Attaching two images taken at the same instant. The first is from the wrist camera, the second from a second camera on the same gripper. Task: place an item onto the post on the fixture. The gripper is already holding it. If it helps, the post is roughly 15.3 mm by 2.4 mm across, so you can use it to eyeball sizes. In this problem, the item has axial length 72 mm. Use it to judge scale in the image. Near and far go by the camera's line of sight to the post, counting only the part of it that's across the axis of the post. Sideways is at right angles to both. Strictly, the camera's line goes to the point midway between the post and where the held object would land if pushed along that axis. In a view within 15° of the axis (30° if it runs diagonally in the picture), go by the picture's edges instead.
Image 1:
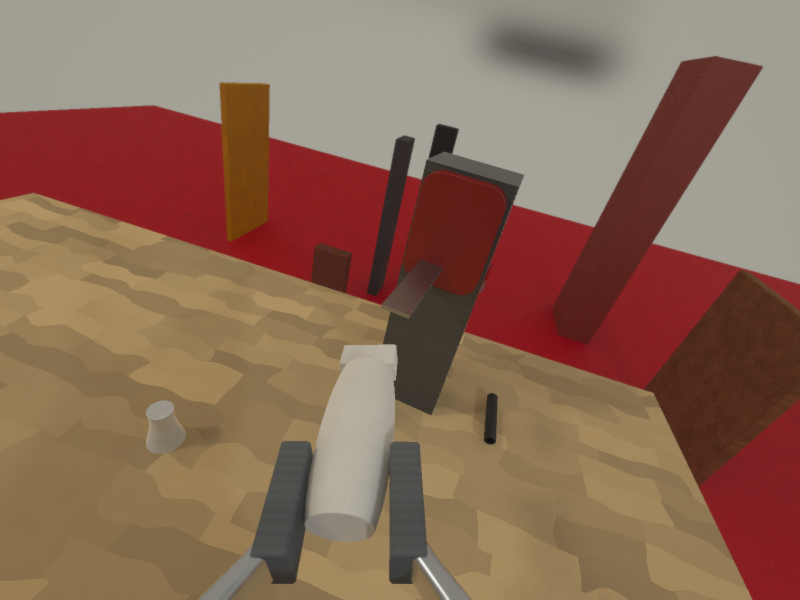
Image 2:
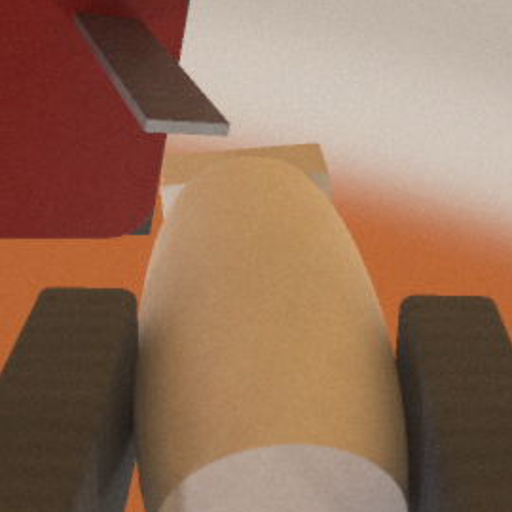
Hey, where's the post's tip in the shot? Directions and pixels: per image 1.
(395, 311)
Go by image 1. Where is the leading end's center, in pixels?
(371, 352)
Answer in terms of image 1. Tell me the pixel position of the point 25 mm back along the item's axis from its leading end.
(363, 397)
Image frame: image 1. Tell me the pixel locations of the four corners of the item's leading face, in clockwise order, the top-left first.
(344, 344), (396, 344), (397, 361), (347, 361)
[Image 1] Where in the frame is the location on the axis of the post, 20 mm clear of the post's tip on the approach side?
(379, 332)
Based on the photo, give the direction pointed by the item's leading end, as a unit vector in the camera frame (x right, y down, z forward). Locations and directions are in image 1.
[0.07, -0.55, 0.83]
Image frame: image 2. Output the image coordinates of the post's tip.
(188, 128)
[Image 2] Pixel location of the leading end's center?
(244, 179)
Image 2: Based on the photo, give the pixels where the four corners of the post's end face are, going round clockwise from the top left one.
(147, 119), (230, 124), (227, 136), (145, 132)
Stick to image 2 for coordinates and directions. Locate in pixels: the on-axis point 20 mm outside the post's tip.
(225, 177)
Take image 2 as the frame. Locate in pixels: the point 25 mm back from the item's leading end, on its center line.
(252, 256)
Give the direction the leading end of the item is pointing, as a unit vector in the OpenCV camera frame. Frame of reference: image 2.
[-0.10, -0.39, 0.92]
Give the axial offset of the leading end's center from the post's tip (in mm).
30.1
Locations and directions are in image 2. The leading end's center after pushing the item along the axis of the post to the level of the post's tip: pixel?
(184, 104)
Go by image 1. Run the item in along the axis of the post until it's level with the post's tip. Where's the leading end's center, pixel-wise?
(396, 319)
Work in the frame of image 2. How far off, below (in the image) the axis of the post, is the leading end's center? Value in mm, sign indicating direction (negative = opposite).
-4.5
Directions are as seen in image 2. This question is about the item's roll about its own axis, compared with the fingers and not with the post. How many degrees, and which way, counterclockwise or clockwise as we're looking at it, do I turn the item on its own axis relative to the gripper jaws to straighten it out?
5 degrees clockwise
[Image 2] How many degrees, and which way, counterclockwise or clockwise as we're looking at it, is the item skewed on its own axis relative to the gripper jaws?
5 degrees counterclockwise
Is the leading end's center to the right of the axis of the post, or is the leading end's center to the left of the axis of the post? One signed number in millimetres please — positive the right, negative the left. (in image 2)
-0.4
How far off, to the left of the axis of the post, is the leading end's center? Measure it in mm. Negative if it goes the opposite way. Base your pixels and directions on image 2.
0.4
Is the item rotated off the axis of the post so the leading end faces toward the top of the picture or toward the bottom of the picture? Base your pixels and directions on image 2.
down
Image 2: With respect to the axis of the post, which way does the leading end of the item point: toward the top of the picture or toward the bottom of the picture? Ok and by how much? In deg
6° down
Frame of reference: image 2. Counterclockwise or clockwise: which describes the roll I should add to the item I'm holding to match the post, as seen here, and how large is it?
Clockwise, 15°.
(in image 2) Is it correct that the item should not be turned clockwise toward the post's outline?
No
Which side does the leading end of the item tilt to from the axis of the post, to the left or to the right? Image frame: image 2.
right
